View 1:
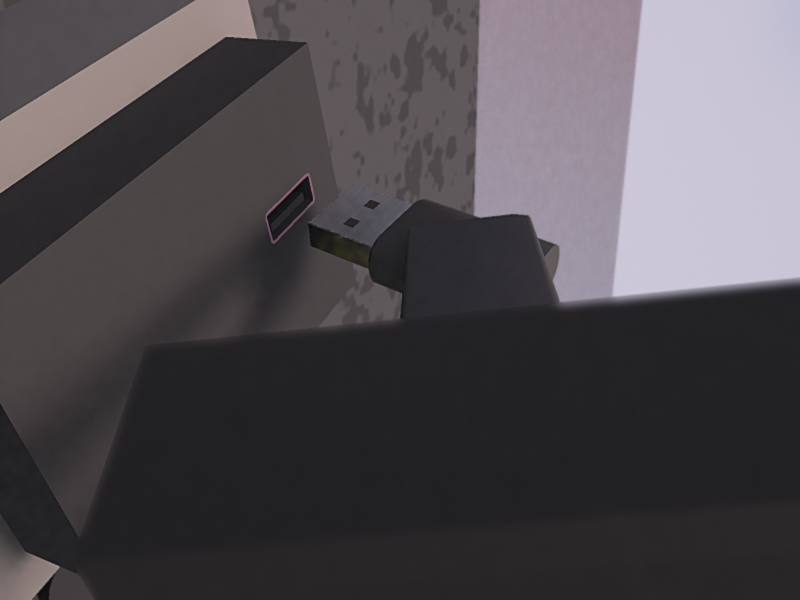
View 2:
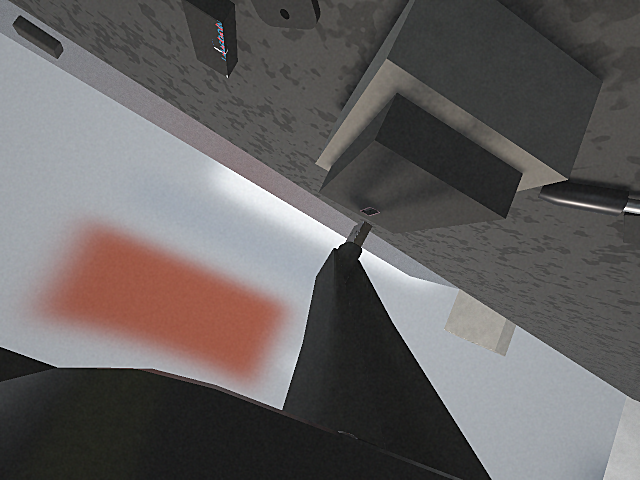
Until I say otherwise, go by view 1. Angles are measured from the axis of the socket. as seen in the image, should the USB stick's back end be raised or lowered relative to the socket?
it should be raised.
